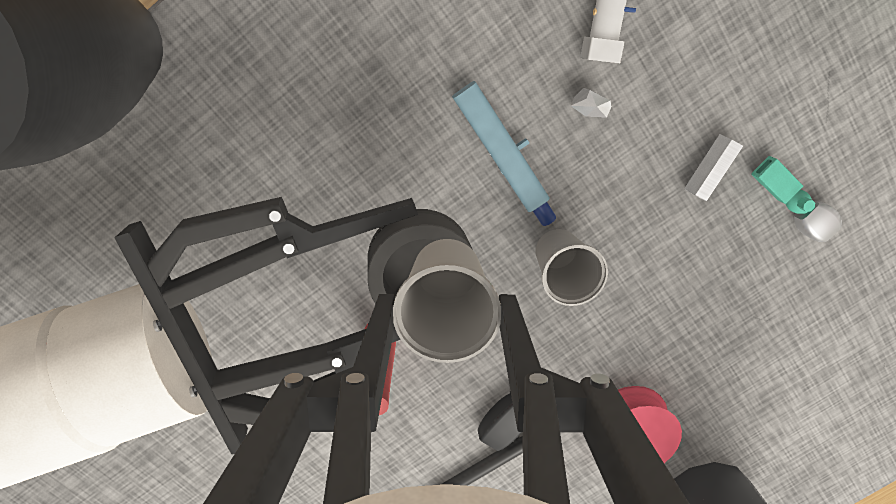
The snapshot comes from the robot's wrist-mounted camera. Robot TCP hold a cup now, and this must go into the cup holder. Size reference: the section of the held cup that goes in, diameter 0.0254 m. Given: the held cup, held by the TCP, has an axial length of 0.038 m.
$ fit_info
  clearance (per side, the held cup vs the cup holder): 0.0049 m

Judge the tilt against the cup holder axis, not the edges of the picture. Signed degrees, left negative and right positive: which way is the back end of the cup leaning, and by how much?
-7°
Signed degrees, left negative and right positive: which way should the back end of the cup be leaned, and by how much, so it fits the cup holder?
+7°
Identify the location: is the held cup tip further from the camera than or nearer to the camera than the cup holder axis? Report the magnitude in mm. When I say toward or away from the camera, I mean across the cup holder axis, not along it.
11.8 mm nearer
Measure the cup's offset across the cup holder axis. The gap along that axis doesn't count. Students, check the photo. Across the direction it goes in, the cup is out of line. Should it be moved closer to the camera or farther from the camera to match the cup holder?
Farther
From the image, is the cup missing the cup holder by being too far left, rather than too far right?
No
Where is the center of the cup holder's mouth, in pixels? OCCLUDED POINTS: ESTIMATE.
(424, 277)
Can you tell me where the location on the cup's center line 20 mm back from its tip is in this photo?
(447, 292)
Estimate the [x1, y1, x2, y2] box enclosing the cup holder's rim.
[382, 239, 464, 314]
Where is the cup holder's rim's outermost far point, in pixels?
(433, 313)
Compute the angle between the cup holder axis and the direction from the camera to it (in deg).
24
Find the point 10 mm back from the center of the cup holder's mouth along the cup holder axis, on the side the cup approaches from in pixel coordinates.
(426, 287)
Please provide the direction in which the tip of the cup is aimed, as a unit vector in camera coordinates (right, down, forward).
[0.00, -0.36, 0.93]
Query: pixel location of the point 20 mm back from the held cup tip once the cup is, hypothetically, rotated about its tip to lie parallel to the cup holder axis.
(454, 291)
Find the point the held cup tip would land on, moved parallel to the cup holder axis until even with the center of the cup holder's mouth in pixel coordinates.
(439, 247)
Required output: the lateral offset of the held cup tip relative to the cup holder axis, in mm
15.4
